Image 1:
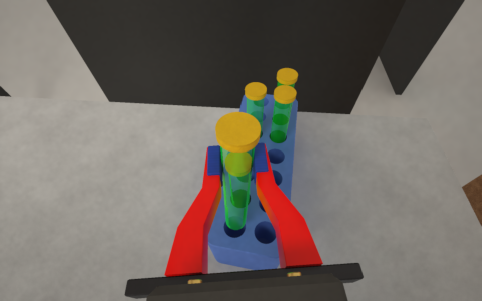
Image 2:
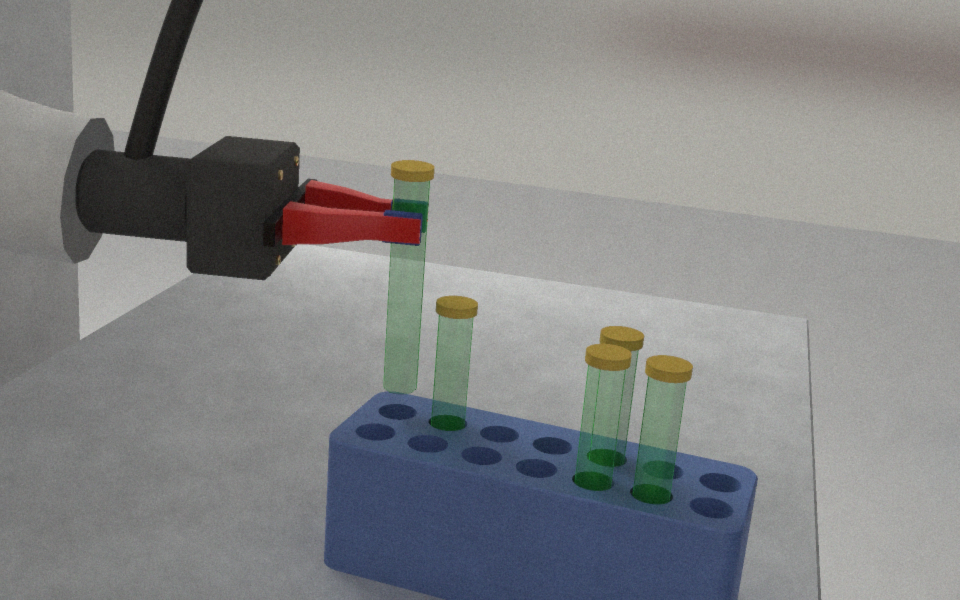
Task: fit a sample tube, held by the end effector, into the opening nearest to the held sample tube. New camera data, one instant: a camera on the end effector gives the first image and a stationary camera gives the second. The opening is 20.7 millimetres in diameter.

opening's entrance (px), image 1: (234, 226)
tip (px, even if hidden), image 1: (235, 220)
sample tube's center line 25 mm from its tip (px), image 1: (236, 209)
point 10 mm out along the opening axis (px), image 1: (234, 222)
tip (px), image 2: (400, 388)
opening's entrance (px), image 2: (397, 411)
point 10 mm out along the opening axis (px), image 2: (398, 394)
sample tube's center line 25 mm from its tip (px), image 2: (402, 344)
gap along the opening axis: 14.6 mm
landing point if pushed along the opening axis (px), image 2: (398, 413)
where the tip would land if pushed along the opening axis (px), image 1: (236, 225)
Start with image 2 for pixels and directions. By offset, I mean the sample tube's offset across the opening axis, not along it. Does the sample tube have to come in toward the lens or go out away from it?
out
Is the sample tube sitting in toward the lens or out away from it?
in
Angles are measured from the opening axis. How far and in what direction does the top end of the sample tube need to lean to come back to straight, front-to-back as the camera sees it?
3° away from the camera
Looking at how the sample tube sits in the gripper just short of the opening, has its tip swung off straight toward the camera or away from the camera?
Its tip has swung 3° away from the camera.
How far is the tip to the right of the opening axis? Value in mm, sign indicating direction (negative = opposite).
+0.5
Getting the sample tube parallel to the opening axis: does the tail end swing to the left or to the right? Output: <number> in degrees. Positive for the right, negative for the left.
0
